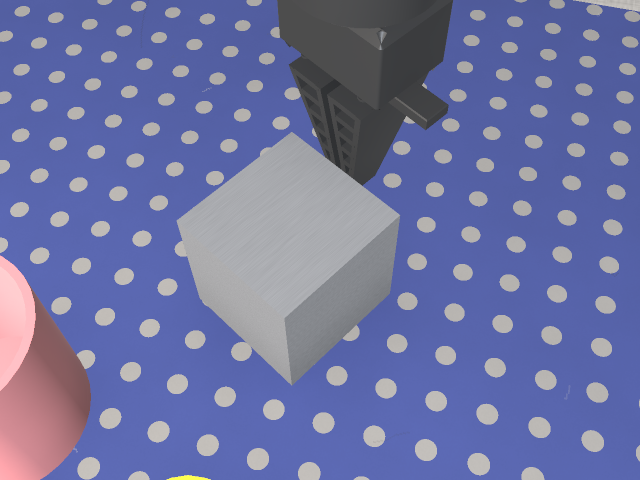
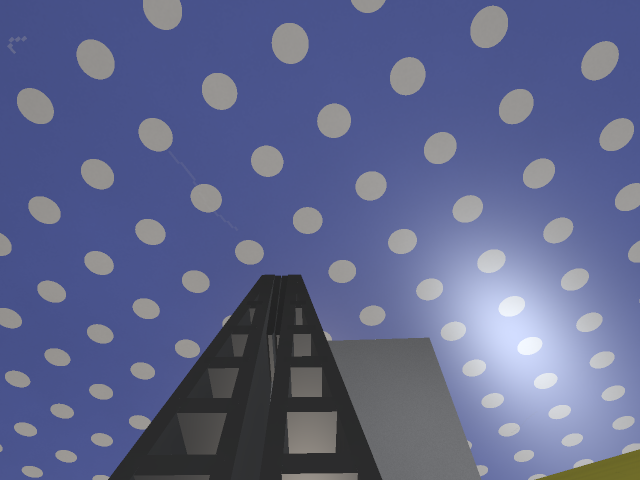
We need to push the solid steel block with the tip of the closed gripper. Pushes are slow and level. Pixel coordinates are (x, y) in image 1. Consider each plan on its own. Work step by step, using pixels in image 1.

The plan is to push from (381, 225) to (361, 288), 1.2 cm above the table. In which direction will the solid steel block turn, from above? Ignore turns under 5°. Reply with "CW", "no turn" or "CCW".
Center of mass: (291, 260)
Looking along the push, its line passes 3.1 cm left of the center of mass.
Pushing on the left turns it clockwise.
Answer: CW

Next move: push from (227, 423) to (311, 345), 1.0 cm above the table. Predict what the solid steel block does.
Center of mass: (291, 260)
Looking along the push, its line passes 2.8 cm right of the center of mass.
Pushing on the right turns it counterclockwise.
Answer: It slides, and turns counterclockwise by about 20° (seen from above).

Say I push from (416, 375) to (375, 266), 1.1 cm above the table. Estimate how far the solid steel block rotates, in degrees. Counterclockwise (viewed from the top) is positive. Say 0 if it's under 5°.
Center of mass: (291, 260)
Looking along the push, its line passes 4.0 cm right of the center of mass.
Pushing on the right turns it counterclockwise.
Answer: 29

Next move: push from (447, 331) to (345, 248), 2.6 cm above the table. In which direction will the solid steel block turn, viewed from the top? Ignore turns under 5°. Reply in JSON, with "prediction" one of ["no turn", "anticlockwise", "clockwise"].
Center of mass: (291, 260)
Looking along the push, its line passes 2.5 cm right of the center of mass.
Pushing on the right turns it counterclockwise.
Answer: {"prediction": "anticlockwise"}

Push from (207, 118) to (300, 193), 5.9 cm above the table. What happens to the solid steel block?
Center of mass: (291, 260)
Looking along the push, its line passes 1.7 cm left of the center of mass.
Pushing on the left turns it clockwise.
Answer: It slides, and turns clockwise by about 15° (seen from above).

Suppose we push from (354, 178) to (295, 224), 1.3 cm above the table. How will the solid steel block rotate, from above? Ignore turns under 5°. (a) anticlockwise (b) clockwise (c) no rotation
Center of mass: (291, 260)
Looking along the push, its line passes 2.3 cm right of the center of mass.
Pushing on the right turns it counterclockwise.
Answer: a

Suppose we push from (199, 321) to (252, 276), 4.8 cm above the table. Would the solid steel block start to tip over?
Center of mass: (291, 260)
The push is 4.8 cm up, and the edge of the base is 3.3 cm past the center of mass.
Tipping takes table friction over about 0.7, and most tables have less.
Answer: No.

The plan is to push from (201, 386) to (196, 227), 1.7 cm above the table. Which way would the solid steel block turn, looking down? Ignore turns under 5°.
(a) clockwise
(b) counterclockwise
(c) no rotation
Center of mass: (291, 260)
Looking along the push, its line passes 4.4 cm left of the center of mass.
Pushing on the left turns it clockwise.
Answer: a
